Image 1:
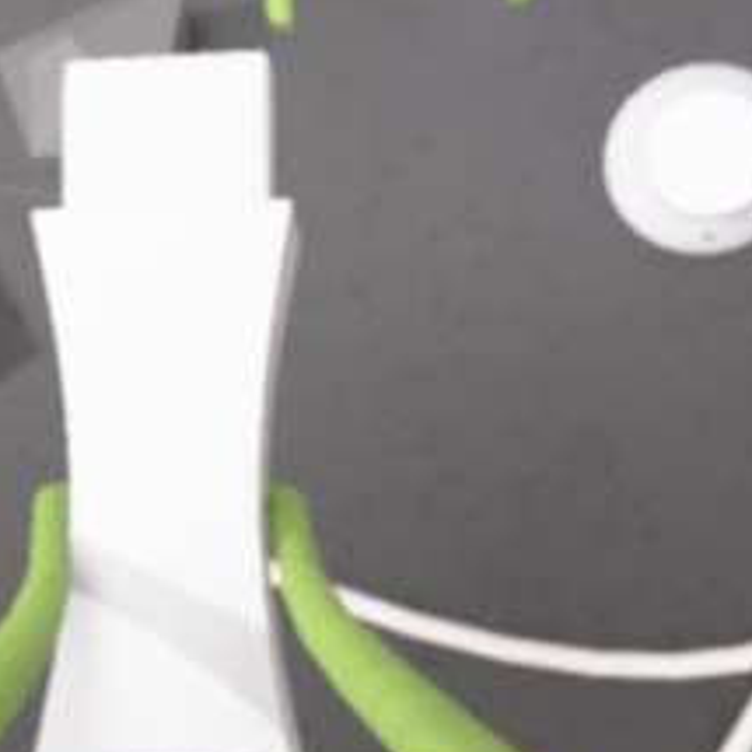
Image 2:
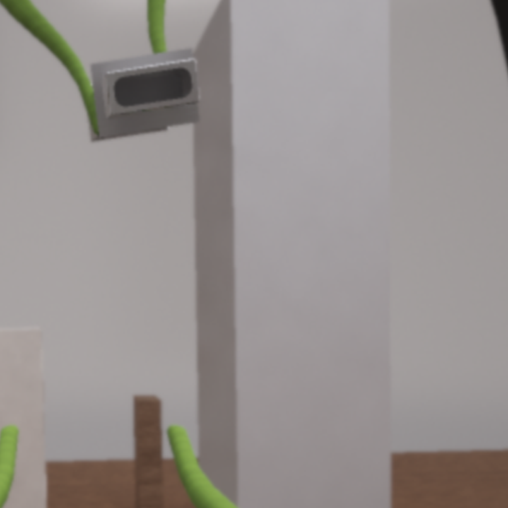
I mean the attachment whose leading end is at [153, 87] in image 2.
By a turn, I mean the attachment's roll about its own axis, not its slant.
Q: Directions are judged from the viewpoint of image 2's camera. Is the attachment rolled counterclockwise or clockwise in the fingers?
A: clockwise
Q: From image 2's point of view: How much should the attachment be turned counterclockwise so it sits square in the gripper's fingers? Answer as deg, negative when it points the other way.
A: 10
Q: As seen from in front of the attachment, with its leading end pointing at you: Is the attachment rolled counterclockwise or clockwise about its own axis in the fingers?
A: clockwise
